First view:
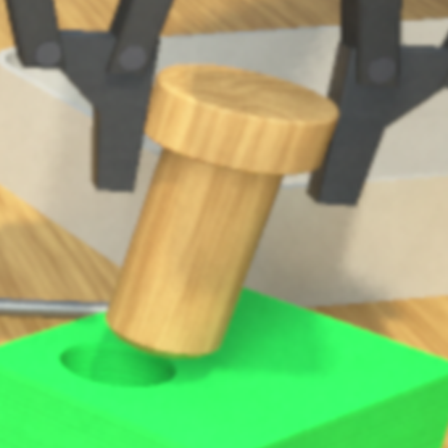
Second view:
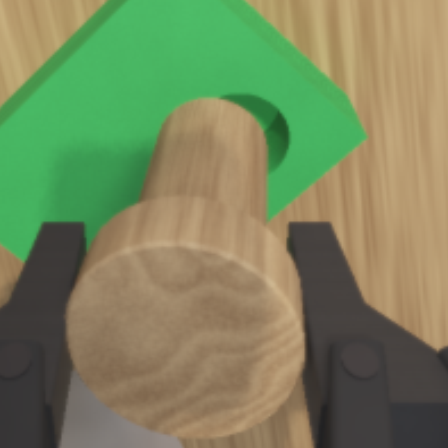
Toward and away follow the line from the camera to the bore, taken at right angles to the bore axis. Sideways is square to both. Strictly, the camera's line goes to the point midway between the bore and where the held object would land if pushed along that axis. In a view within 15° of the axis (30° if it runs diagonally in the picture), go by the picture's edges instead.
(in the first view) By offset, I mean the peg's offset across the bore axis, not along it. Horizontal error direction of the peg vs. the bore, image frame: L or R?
R
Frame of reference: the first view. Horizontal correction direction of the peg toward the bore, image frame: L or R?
L
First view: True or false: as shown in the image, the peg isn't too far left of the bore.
True
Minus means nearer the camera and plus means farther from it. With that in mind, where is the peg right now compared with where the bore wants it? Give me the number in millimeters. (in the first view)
-3.2 mm
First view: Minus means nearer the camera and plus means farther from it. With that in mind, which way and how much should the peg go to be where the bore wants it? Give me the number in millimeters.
+3.2 mm
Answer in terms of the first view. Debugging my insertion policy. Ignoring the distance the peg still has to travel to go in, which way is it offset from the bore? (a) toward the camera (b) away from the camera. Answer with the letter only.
a
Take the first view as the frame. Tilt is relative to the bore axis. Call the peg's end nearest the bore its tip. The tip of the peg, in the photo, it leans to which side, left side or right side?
left
